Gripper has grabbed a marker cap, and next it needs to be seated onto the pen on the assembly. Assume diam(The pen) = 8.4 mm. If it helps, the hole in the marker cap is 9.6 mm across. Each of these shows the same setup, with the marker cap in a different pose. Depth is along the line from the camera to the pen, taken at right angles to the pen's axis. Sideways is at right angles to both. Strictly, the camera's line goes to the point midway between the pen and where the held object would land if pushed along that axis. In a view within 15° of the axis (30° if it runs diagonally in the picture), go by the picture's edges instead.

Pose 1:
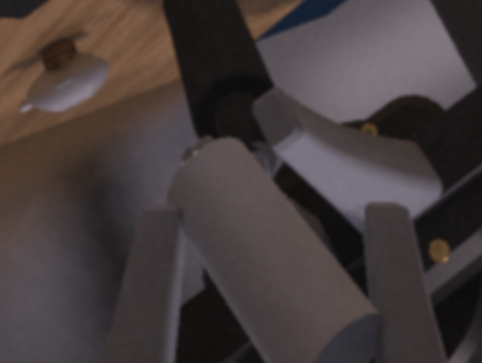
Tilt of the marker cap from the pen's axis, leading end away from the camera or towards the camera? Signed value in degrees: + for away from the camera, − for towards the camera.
-17.1
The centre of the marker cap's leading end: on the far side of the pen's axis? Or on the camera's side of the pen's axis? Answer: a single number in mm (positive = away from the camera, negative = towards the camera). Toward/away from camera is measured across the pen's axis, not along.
-10.5
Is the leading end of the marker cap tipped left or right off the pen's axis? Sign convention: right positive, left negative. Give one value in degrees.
-17.7
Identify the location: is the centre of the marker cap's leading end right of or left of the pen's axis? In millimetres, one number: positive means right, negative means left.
-7.4

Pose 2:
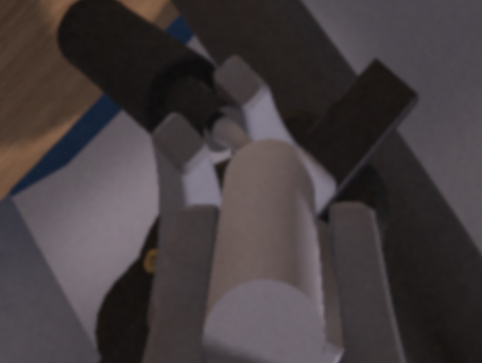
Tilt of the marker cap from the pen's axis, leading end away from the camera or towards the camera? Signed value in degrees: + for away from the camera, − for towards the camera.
26.1
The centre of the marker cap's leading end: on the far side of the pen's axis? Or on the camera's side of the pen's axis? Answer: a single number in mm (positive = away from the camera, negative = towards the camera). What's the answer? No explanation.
-2.6
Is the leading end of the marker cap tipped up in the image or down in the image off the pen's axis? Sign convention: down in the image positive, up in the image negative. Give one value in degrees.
-24.1
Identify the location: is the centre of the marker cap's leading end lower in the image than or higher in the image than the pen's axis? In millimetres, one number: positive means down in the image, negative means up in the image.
1.9

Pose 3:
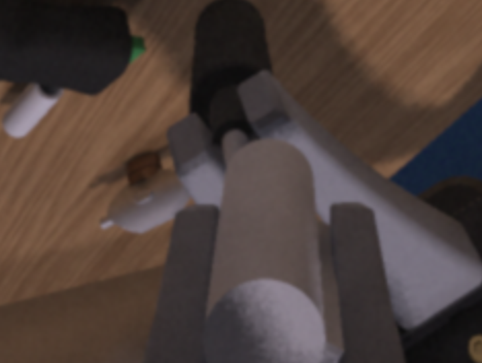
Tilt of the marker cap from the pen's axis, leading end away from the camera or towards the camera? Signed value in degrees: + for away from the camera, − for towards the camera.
-3.3
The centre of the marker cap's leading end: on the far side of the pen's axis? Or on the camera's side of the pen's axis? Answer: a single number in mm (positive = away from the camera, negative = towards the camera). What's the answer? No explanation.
1.4
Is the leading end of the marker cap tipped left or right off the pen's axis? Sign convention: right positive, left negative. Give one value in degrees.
5.0
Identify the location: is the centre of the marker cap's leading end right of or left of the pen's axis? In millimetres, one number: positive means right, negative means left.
4.7

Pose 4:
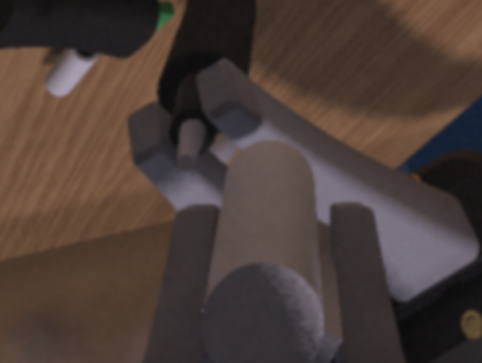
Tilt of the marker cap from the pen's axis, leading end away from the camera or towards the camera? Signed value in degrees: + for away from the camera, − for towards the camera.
3.3
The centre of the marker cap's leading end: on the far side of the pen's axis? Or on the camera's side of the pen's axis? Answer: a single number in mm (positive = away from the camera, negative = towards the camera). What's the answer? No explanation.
1.1
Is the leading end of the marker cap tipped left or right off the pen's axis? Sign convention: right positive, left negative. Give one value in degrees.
0.9
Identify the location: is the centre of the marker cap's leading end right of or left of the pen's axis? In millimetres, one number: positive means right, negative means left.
12.8

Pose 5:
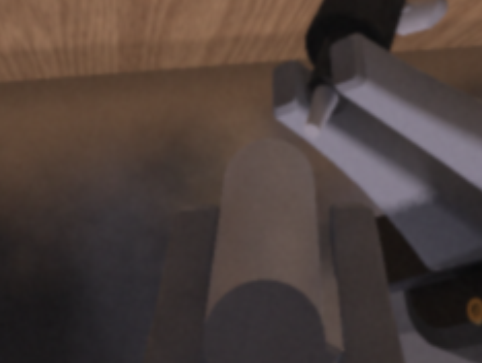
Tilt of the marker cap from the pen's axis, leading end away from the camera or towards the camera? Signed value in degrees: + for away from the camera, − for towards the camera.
17.5
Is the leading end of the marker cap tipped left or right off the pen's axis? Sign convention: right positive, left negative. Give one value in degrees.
-12.4
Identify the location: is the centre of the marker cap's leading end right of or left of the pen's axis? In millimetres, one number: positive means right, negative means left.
-2.9

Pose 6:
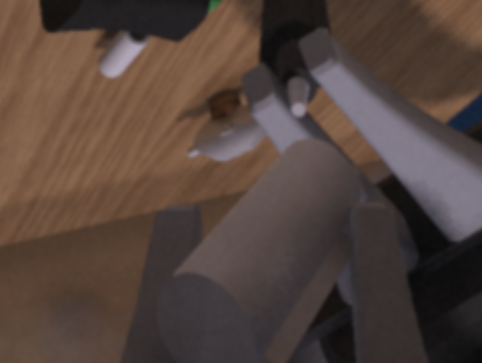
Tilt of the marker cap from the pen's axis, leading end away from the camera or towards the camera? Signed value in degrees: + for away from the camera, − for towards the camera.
-1.2
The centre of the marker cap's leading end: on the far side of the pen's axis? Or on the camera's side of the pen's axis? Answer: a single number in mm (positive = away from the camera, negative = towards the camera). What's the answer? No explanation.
-2.4
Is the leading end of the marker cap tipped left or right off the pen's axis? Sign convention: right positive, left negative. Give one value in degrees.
27.8
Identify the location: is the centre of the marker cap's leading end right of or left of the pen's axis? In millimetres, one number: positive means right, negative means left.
2.7

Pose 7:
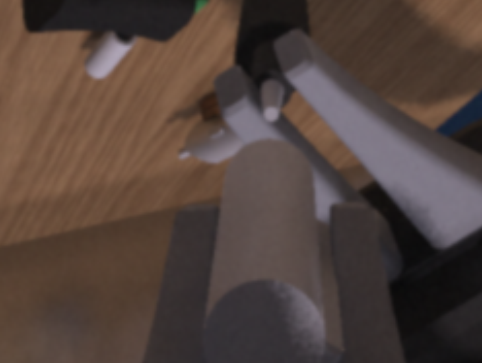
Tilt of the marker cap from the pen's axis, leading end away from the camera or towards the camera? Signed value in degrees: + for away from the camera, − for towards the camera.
0.0
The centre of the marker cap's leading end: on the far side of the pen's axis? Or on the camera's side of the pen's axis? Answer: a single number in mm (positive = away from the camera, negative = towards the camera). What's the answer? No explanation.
0.0
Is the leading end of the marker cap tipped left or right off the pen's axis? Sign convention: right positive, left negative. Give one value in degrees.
0.0
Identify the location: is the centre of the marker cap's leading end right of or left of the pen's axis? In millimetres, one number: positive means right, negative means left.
0.0

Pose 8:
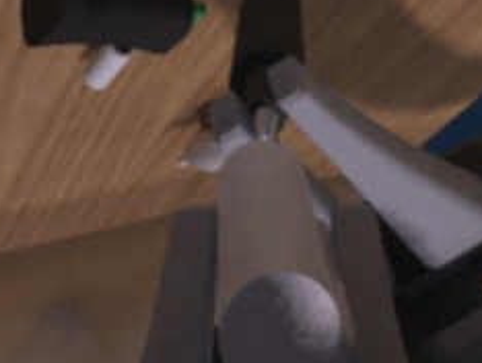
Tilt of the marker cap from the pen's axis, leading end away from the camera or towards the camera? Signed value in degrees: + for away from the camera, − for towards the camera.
1.7
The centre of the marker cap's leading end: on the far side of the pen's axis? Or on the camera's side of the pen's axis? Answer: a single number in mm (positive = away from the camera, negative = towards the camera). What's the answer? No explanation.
-6.2
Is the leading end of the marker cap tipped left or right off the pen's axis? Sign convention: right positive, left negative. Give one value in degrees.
-5.3
